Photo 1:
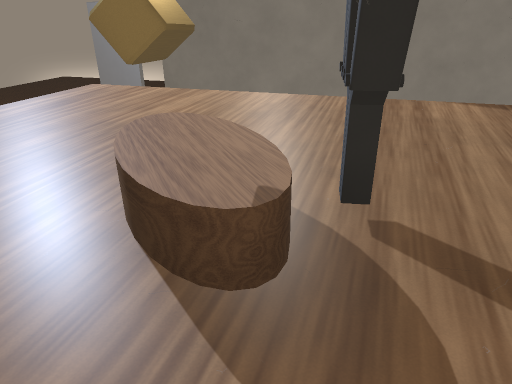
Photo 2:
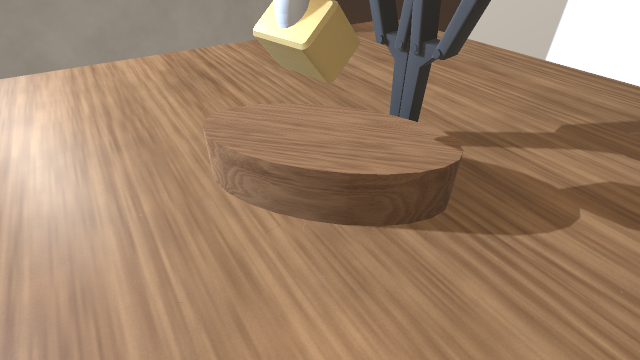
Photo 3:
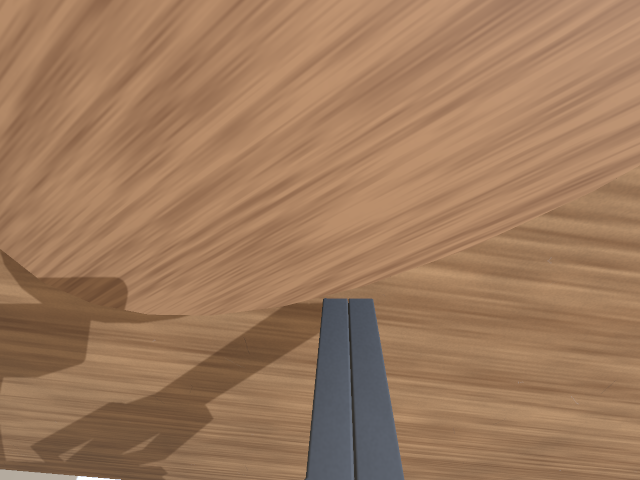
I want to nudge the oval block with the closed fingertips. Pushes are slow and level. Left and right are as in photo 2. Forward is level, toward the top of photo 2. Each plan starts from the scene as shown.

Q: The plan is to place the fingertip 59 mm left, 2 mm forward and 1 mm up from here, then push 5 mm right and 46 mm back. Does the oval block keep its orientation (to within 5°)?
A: Yes.

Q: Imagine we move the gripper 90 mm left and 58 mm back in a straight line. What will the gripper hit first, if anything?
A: The oval block

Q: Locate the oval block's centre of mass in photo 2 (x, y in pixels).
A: (325, 158)

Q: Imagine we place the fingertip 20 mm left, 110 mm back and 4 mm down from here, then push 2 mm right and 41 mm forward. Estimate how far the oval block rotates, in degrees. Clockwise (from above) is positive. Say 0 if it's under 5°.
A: -19

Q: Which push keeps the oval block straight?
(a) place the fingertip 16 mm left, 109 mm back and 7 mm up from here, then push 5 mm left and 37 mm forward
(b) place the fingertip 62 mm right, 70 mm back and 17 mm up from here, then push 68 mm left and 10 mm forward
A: (b)

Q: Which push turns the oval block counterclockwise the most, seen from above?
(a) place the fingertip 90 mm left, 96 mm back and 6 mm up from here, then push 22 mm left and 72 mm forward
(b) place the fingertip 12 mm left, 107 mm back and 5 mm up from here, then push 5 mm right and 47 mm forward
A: (b)

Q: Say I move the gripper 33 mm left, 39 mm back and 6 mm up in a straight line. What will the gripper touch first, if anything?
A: The oval block

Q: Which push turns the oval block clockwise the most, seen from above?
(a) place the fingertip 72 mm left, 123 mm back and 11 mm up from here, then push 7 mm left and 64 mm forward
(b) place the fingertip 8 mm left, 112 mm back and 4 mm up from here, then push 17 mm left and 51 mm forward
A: (a)

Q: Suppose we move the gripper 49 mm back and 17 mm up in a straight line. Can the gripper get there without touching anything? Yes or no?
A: No
